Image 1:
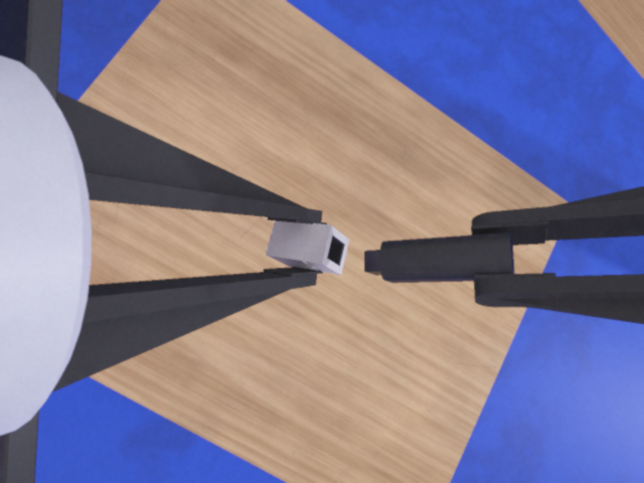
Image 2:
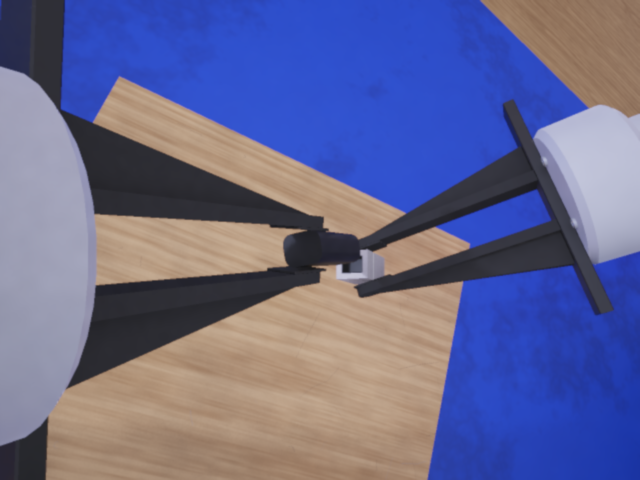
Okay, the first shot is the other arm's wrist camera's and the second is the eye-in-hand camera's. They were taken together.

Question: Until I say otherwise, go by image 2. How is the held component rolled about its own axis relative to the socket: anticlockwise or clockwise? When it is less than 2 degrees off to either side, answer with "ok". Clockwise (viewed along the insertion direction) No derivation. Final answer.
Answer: anticlockwise
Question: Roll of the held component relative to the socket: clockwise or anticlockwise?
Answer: anticlockwise
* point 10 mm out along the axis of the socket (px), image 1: (358, 254)
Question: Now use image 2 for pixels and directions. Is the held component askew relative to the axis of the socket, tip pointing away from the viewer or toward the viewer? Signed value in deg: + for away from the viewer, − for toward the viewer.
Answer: 5
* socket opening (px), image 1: (336, 251)
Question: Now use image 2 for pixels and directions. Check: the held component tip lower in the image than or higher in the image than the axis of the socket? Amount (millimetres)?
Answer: higher, 6.7 mm
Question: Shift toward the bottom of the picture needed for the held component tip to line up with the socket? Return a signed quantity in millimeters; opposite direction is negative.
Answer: 6.7
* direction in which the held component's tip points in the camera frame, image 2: [0.45, 0.03, 0.89]
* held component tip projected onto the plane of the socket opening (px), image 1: (327, 257)
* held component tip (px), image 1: (369, 263)
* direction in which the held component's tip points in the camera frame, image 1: [-0.90, 0.06, 0.44]
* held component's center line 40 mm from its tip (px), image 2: (312, 249)
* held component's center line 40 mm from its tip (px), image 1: (482, 258)
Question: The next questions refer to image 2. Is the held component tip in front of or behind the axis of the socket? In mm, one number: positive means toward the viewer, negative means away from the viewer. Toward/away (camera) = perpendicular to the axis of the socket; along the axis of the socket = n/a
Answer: 4.3
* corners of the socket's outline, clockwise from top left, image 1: (332, 236), (344, 245), (339, 264), (327, 257)
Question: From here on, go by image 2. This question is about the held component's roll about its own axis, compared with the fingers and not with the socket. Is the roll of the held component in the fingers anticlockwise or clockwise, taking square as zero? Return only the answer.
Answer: anticlockwise
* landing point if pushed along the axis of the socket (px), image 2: (362, 256)
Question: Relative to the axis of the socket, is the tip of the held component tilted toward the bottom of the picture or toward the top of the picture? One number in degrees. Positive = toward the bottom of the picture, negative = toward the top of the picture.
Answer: -9
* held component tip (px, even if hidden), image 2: (349, 250)
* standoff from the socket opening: 18.1 mm
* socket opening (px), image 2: (351, 264)
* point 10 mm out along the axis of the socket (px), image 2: (344, 261)
